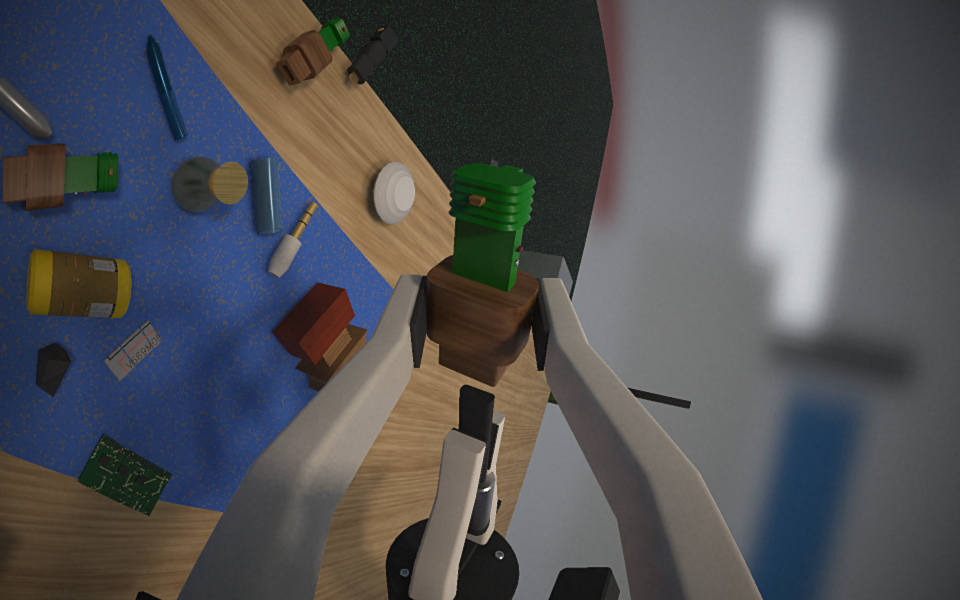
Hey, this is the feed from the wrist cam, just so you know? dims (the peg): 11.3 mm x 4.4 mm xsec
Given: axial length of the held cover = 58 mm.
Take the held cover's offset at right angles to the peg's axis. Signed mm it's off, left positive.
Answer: 1.3 mm

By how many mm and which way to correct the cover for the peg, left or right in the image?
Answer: 1.3 mm right

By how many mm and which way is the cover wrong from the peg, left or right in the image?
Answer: 1.3 mm left

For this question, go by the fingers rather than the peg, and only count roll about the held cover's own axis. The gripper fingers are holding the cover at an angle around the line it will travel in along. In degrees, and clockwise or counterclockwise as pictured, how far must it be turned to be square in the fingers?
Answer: 26.2 degrees, counterclockwise

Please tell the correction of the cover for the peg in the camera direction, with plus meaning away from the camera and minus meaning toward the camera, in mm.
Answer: -0.7 mm

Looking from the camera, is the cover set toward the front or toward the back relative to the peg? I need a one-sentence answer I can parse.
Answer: It is set toward the back.

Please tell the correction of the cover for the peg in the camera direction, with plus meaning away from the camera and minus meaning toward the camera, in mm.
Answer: -0.7 mm

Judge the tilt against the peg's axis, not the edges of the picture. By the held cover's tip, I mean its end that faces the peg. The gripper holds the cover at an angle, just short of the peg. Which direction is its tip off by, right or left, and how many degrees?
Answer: Left, 2.1 degrees
